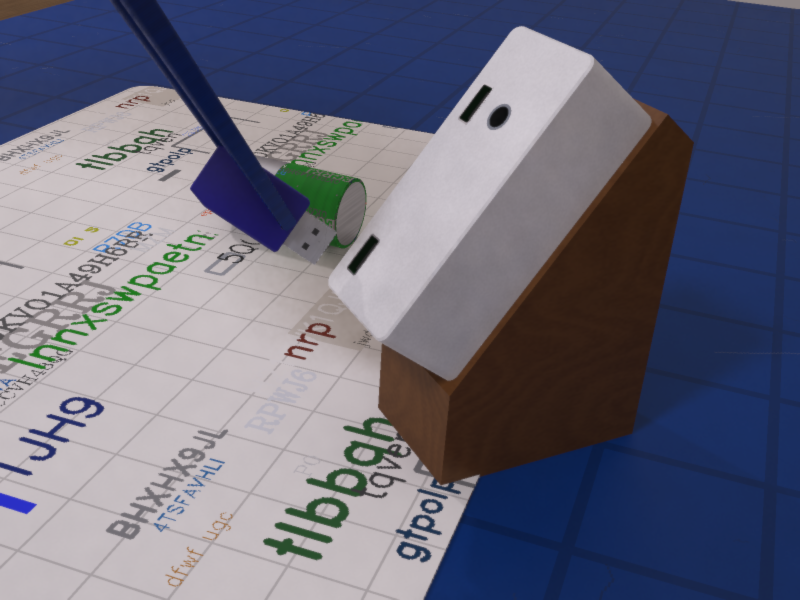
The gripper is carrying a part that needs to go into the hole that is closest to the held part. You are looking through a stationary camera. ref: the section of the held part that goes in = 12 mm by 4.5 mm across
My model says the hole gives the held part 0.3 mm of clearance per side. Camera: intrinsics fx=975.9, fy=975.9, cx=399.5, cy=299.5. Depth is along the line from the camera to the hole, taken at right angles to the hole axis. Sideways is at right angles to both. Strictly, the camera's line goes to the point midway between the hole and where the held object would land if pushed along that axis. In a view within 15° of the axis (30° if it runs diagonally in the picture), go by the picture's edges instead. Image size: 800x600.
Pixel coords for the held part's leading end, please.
(325, 247)

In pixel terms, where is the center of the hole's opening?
(363, 254)

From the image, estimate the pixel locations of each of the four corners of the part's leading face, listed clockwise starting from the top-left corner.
(335, 230), (337, 233), (314, 265), (313, 262)

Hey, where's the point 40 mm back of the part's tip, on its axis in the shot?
(213, 173)

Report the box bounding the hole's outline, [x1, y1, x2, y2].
[347, 234, 379, 274]

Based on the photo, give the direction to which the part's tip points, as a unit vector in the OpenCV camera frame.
[0.79, 0.53, 0.30]

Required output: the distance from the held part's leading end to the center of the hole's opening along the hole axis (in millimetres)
7 mm

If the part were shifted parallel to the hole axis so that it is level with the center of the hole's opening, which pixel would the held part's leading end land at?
(341, 258)

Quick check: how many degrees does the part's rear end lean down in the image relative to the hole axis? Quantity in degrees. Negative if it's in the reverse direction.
-1

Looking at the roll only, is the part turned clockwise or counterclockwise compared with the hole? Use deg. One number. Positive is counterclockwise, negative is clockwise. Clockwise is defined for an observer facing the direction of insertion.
2

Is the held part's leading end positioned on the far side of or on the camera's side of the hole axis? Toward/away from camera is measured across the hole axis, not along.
Far side

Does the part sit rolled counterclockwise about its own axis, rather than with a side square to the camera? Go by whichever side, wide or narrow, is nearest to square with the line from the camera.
No

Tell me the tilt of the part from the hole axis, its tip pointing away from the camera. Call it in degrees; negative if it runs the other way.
-21

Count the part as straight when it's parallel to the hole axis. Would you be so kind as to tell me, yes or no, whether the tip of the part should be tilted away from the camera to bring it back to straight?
Yes
